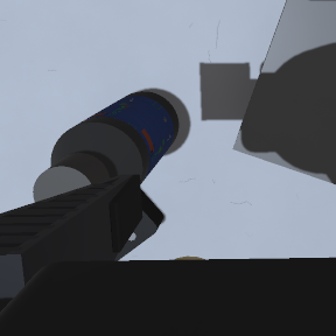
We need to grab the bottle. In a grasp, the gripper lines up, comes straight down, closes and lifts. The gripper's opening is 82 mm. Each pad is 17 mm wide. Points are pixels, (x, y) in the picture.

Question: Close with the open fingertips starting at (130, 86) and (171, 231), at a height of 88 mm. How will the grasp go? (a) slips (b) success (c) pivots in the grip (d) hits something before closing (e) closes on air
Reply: e
